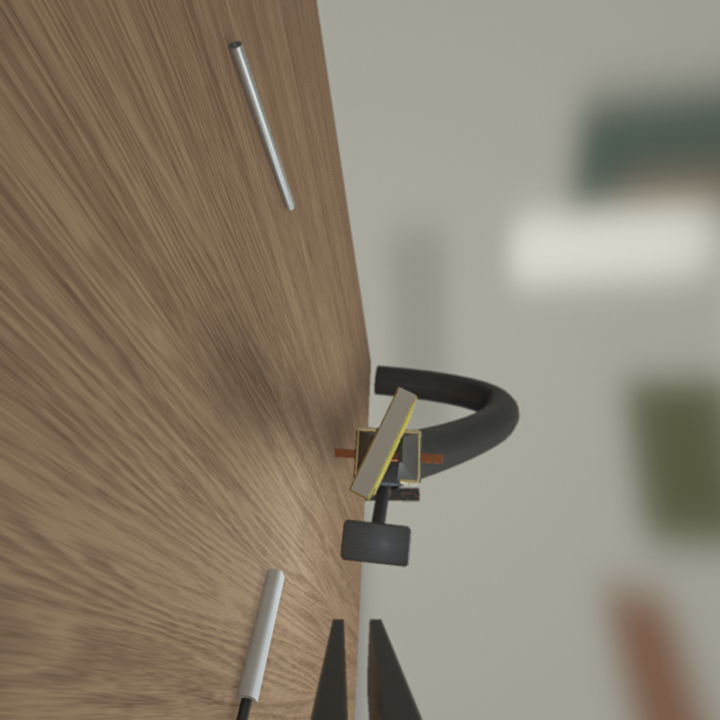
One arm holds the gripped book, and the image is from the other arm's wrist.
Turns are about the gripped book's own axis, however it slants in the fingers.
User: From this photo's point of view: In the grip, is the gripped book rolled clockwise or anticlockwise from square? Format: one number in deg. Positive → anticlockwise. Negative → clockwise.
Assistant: -23

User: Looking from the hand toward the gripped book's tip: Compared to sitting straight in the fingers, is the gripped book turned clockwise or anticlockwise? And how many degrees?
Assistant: Anticlockwise, 23°

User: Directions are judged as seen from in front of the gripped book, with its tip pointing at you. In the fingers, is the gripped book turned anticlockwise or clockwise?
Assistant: Clockwise

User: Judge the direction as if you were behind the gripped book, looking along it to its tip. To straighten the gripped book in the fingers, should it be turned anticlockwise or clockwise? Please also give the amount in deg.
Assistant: Clockwise, 23°
